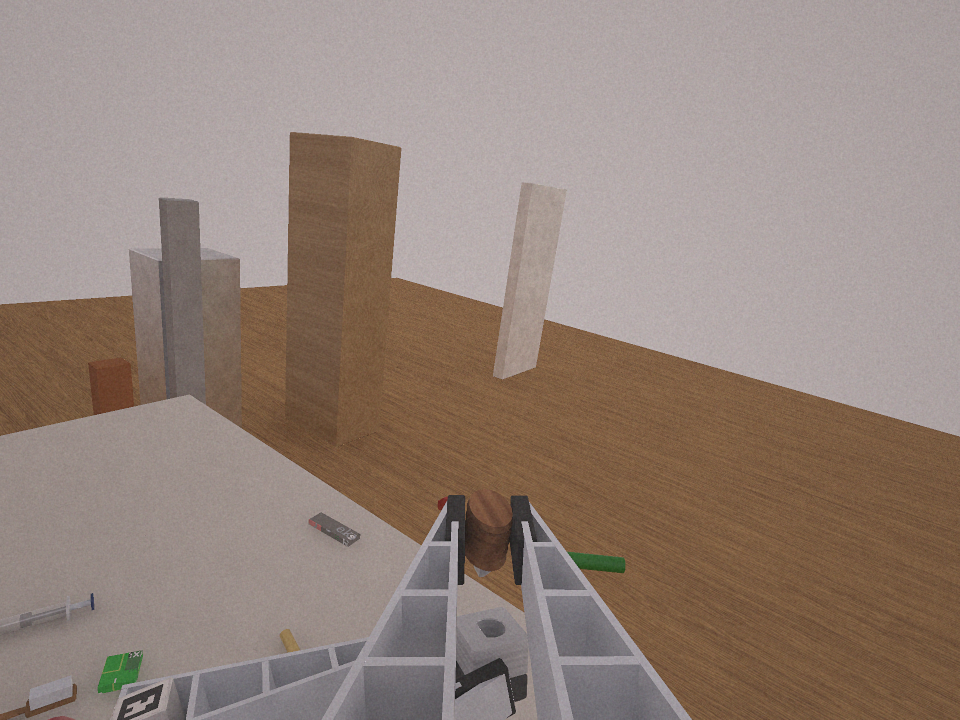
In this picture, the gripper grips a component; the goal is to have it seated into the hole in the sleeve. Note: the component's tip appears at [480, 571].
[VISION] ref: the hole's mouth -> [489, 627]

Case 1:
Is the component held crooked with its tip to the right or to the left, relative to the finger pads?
left
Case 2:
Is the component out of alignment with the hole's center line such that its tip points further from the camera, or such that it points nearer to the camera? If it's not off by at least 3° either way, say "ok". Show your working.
If it were straight, the component would be seen about 64° from end-on
It's seen about 40° from end-on
Its back end leans 64 - 40 = 24° nearer to the camera, so its tip points further from the camera
Answer: further
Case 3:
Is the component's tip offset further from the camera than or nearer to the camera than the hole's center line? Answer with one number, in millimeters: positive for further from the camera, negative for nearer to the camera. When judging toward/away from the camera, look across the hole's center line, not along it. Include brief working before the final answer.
Tip at [480, 571], hole at [489, 627]
Gap along the axis ≈ 17.4 mm
Pushed straight in, it lands at [478, 615]
Its miss has a component of 11.4 px further from the camera
Scale that way ≈ 1.55 px/mm
Offset = 11.4 / 1.55 = 7.4 mm
Answer: 7.4
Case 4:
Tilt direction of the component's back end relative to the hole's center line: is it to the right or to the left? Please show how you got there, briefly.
Tip at [480, 571]
30 mm back along its center line: [489, 512]
If it were straight, that would be at [482, 493]
The difference has a component of 7.8 px to the right
At about 2.77 px/mm, that's 7.8 / 2.77 = 2.8 mm
Its back end leans asin(2.8 / 30) = 5° that way, so its tip points to the left
Answer: right
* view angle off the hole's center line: 59°
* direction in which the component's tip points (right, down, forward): [-0.11, 0.88, 0.47]
